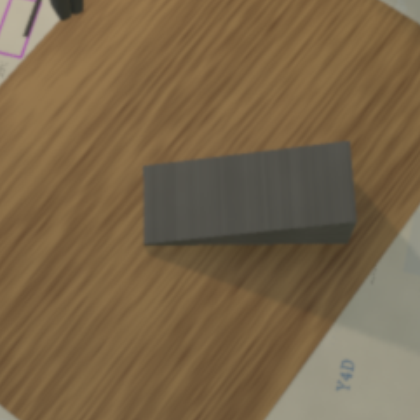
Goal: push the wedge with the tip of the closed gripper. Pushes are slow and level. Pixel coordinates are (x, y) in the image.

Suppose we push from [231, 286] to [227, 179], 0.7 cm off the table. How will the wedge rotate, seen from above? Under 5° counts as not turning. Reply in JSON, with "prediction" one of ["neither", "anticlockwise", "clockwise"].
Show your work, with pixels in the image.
In the image, it goes mostly up.
The center of mass is at [273, 197].
The push's line passes left of the center of mass.
Pushing up, left of the center of mass, turns it clockwise.
Answer: {"prediction": "clockwise"}
